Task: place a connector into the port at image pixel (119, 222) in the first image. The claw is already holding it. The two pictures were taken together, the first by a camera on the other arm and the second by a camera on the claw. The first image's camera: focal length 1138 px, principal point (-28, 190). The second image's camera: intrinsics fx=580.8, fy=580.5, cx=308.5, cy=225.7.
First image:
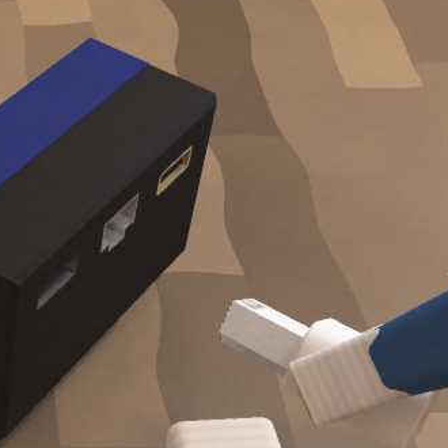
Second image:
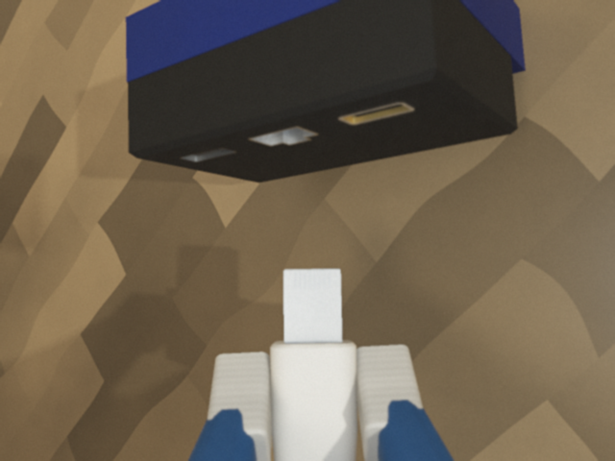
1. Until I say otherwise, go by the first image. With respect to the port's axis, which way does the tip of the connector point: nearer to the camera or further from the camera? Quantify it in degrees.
Further, 2 deg
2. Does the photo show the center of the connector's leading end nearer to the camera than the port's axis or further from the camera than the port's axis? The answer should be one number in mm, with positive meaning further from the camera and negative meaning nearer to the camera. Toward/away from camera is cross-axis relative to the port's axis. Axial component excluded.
5.6
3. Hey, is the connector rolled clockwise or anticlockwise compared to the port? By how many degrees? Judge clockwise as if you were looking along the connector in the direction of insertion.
Clockwise, 35 deg
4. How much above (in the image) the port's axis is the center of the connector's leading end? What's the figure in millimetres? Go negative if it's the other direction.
-5.4
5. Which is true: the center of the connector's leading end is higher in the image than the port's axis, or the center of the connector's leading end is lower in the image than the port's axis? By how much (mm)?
Lower, 5.4 mm
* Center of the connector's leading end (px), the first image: (234, 314)
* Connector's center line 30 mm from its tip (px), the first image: (381, 392)
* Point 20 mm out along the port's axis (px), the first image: (207, 268)
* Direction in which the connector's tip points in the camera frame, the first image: [-0.77, -0.42, 0.48]
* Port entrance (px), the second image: (283, 136)
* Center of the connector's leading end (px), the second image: (311, 269)
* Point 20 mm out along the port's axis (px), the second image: (287, 233)
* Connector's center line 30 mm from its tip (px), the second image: (314, 416)
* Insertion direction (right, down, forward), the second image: [-0.05, -0.99, 0.12]
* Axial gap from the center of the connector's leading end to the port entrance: 27.3 mm
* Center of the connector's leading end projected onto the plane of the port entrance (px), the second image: (305, 143)
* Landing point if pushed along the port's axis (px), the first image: (115, 250)
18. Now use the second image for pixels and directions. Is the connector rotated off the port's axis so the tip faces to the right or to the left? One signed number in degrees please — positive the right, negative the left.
2
